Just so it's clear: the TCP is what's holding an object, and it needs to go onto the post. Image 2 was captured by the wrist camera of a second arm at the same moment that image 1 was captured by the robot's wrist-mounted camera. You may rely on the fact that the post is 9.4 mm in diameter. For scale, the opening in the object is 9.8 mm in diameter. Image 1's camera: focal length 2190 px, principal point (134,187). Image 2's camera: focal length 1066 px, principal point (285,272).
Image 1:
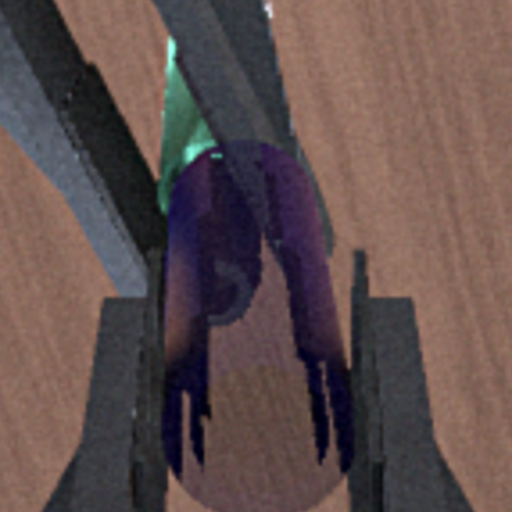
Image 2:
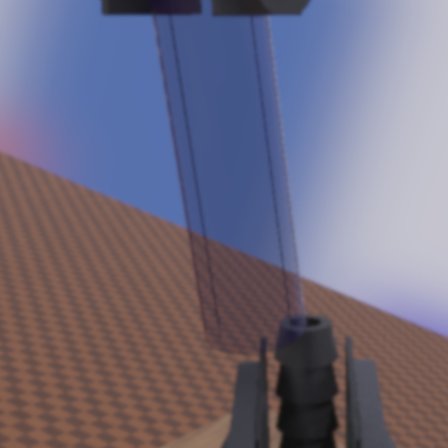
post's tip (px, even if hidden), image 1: (213,293)
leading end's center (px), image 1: (242,210)
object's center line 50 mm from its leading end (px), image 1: (258,414)
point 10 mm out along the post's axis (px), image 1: (212,345)
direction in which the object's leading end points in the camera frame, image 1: [0.02, -0.28, 0.96]
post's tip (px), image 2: (305,322)
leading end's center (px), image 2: (255,331)
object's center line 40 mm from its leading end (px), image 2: (213,36)
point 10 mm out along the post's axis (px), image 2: (304,254)
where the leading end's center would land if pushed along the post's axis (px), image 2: (256,340)
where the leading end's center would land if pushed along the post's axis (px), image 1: (242,204)
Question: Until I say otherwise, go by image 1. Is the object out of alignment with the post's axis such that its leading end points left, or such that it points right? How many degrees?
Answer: left, 1°
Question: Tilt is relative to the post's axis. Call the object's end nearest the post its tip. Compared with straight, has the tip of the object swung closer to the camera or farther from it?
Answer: farther
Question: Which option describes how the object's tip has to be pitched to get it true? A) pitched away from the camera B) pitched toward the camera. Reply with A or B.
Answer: B
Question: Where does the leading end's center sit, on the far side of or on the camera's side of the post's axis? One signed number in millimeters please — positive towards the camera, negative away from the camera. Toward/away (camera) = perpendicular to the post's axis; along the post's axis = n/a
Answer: +9.5
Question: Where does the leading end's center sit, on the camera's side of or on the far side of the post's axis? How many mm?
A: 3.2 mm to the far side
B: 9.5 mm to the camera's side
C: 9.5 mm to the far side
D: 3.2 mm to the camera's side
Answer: B
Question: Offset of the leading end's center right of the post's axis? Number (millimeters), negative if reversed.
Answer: +2.6
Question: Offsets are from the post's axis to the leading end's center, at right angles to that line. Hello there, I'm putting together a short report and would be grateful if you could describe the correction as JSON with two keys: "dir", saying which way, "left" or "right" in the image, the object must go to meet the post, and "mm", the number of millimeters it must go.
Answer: {"dir": "left", "mm": 2.6}
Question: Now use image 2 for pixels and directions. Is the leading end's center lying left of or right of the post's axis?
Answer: left
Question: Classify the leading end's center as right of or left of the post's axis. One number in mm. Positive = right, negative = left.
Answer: -6.9
